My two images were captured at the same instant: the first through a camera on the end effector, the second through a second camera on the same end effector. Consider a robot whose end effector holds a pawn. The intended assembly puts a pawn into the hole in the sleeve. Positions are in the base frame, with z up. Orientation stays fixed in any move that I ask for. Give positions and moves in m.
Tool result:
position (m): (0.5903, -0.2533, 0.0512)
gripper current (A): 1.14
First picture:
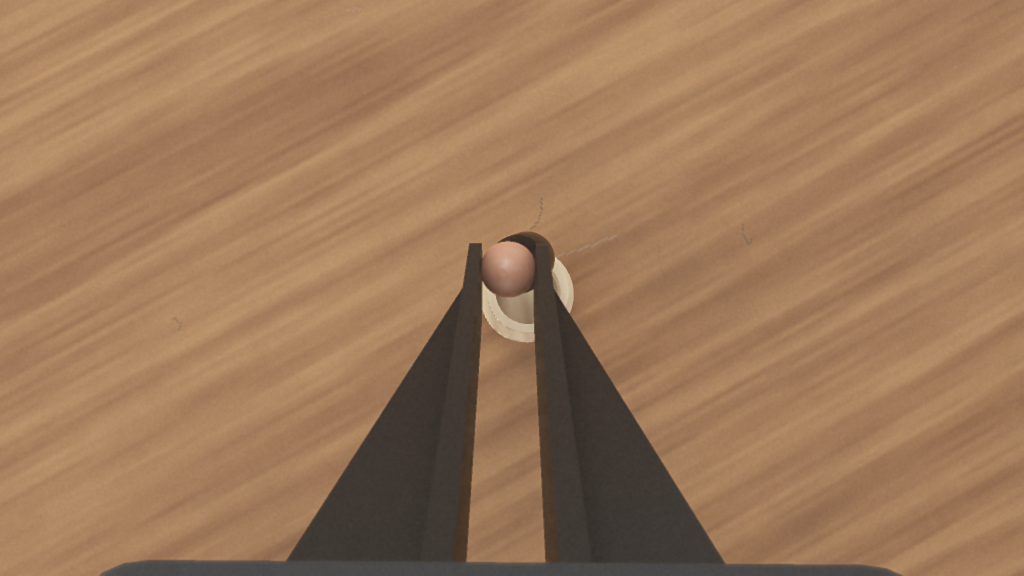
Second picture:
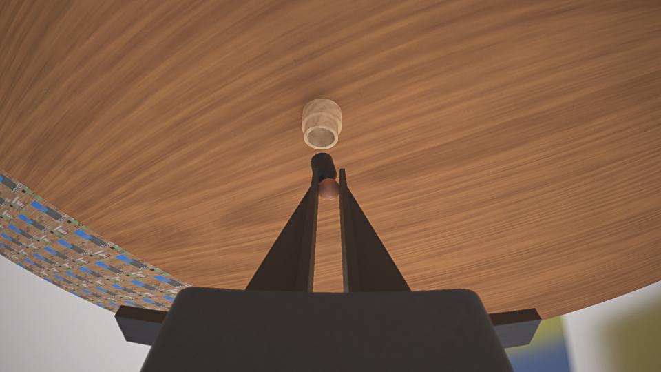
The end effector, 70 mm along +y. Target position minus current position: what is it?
(0.0000, 0.0700, 0.0000)
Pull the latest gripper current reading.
1.14 A
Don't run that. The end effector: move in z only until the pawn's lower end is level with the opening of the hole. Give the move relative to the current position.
(0.0000, 0.0000, -0.0121)
